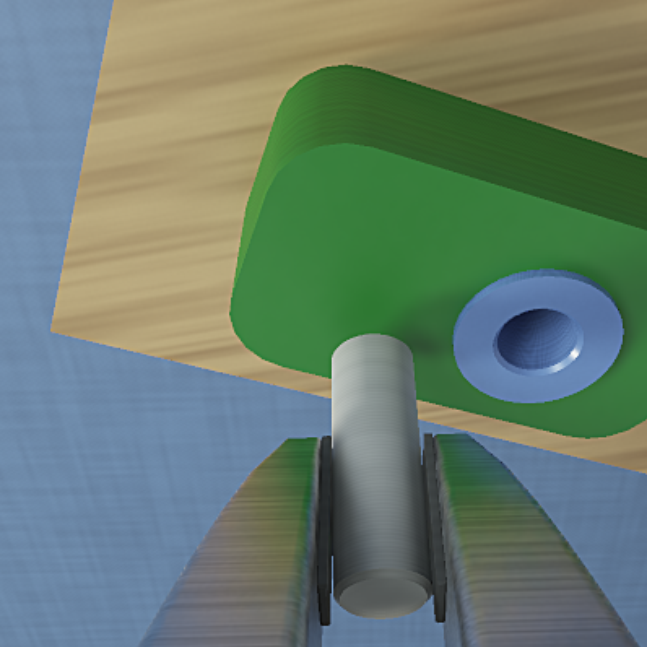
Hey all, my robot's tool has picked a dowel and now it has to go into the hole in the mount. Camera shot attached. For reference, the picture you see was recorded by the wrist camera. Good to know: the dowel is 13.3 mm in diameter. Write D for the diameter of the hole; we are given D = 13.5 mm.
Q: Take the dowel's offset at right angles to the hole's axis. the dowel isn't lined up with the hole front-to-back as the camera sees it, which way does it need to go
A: back, away from the camera

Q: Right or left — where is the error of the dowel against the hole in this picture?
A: Left

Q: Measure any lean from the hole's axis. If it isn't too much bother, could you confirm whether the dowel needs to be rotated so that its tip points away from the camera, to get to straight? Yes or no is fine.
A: Yes

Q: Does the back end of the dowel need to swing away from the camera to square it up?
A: No

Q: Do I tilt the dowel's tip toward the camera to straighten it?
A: No.
